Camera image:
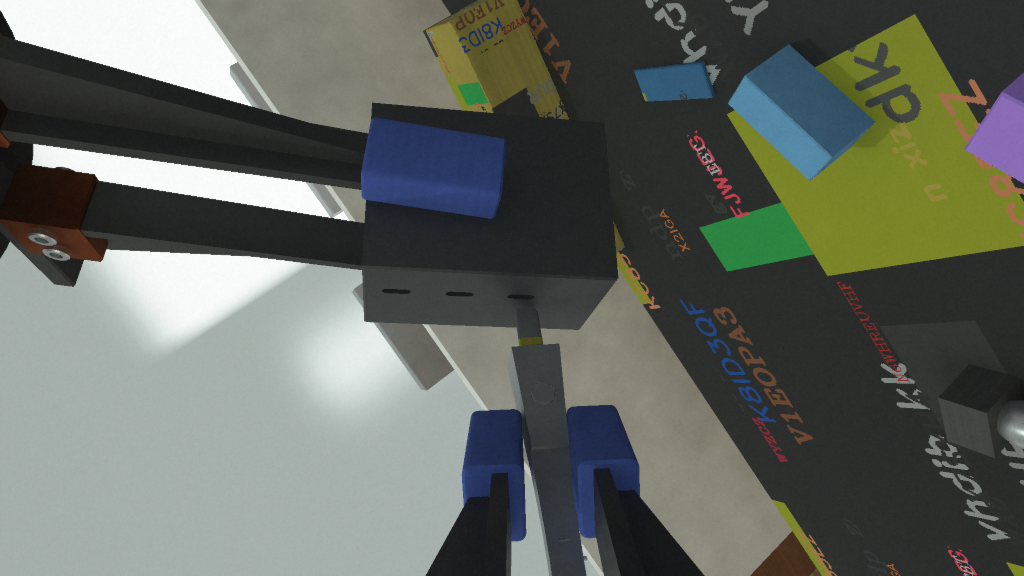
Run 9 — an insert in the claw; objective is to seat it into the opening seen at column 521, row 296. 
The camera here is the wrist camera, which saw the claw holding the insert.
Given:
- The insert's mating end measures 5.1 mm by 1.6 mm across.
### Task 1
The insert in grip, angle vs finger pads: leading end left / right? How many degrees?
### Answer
Left, 5°

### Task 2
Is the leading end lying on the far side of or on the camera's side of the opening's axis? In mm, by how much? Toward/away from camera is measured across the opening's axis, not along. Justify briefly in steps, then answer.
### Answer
Leading end at [525, 309], opening at [521, 296]
Gap along the axis ≈ 0.6 mm
Pushed straight in, it lands at [525, 306]
Its miss has a component of 10.1 px away from the camera
Scale that way ≈ 1.77 px/mm
Offset = 10.1 / 1.77 = 5.7 mm
=> Far side, 5.7 mm

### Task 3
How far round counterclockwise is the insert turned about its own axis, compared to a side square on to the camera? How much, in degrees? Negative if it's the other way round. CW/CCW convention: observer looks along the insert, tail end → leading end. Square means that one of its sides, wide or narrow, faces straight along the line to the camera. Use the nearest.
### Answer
-11

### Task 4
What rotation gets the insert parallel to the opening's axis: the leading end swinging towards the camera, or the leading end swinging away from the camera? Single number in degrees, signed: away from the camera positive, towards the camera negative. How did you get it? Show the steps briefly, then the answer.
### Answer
If it were straight, the insert would be seen about 69° from end-on
It's seen about 59° from end-on
Its tail end leans 69 - 59 = 10° towards the camera, so its leading end points away from the camera
=> -10

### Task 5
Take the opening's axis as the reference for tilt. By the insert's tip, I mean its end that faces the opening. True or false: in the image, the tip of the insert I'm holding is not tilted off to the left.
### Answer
False

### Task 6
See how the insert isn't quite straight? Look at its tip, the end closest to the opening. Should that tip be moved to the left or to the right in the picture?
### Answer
Right

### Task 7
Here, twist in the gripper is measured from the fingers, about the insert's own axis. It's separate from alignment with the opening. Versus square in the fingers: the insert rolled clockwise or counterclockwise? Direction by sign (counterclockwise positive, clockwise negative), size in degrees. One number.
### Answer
-7

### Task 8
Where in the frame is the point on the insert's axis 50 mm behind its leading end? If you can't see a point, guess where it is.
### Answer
[563, 549]

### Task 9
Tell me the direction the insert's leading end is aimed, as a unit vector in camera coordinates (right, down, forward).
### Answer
[-0.12, -0.83, 0.55]

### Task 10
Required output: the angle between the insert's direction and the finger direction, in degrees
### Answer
46°

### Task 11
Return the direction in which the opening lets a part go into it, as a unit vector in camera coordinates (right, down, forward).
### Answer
[-0.02, -0.92, 0.39]

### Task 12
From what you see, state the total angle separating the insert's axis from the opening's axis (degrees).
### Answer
12°
